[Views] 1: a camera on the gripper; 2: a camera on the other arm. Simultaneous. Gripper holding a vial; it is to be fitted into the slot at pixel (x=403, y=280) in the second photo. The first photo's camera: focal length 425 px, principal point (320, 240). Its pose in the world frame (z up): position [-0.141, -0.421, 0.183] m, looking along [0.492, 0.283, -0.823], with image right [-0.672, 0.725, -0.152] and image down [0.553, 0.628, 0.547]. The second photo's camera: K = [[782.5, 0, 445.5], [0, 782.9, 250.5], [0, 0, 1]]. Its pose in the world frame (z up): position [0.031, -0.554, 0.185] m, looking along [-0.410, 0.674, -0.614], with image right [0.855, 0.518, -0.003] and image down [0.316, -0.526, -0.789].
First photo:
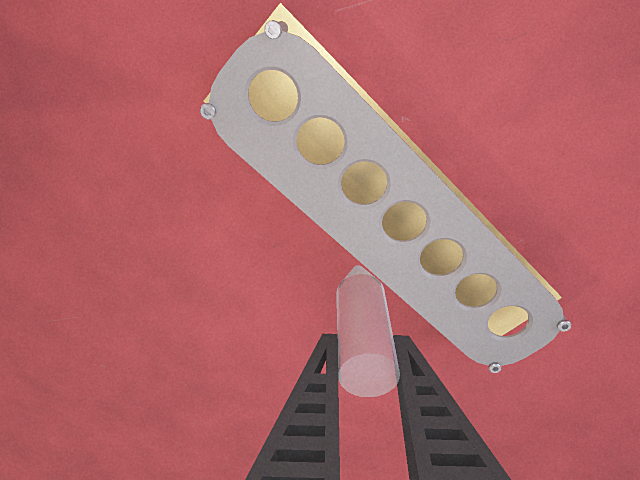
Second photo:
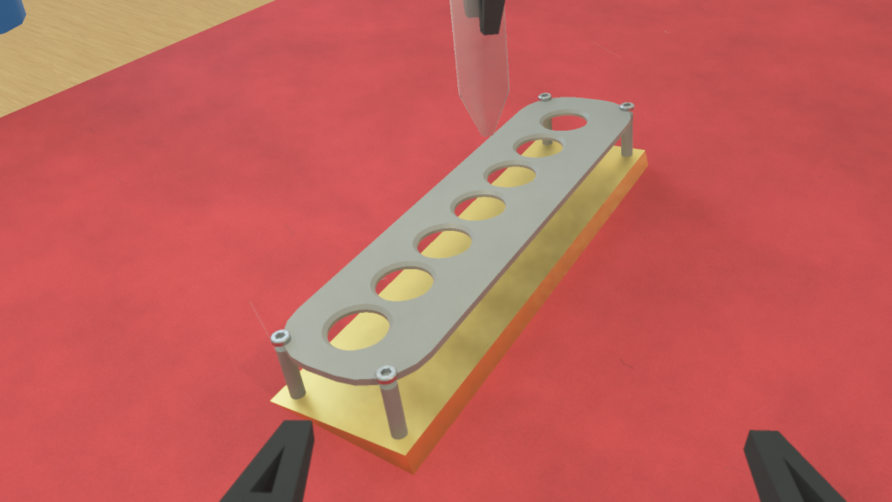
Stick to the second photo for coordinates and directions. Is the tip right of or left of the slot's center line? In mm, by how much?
33 mm right

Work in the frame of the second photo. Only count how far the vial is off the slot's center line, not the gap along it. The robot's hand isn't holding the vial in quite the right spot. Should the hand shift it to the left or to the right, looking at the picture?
It should shift it to the left.

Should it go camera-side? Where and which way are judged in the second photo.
Yes.

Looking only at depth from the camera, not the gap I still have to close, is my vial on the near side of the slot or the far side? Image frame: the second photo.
It's on the far side.

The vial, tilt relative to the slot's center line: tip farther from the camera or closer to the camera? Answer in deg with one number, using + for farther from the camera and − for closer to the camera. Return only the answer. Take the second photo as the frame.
-2.4

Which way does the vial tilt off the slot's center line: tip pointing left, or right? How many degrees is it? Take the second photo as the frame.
1.4 deg left

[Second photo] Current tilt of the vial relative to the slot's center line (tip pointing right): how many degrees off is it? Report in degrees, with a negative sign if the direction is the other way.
-1.4
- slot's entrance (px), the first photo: (320, 142)
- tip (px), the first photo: (357, 270)
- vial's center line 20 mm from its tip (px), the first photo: (361, 305)
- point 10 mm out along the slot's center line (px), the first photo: (318, 149)
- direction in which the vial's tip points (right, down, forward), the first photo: [0.02, -0.49, 0.87]
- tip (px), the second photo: (487, 134)
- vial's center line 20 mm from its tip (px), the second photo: (482, 72)
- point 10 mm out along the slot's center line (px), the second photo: (398, 254)
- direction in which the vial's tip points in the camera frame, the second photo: [0.10, 0.85, 0.52]
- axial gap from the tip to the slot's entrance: 37 mm
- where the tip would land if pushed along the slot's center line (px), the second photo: (497, 232)
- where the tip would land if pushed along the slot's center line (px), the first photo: (356, 224)

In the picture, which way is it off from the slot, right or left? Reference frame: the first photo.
right

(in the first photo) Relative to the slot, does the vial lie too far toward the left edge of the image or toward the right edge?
It lies too far toward the right edge.
